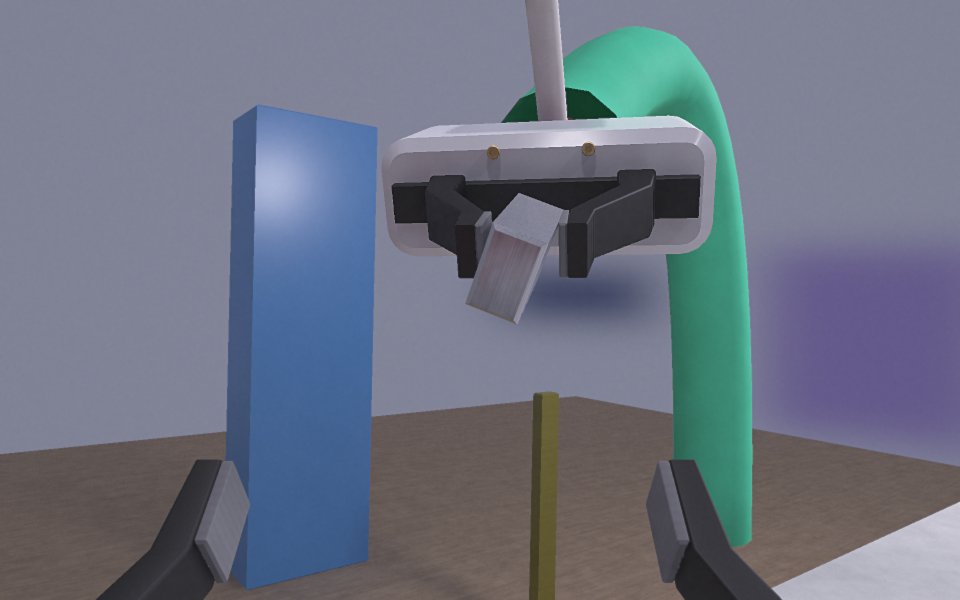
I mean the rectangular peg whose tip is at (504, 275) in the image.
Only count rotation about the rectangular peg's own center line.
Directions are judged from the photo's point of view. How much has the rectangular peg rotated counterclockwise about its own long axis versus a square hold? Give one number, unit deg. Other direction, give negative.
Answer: -22
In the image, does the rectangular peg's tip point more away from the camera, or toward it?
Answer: Toward
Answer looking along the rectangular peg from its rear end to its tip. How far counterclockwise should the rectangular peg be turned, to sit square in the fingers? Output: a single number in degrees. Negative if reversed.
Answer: -22
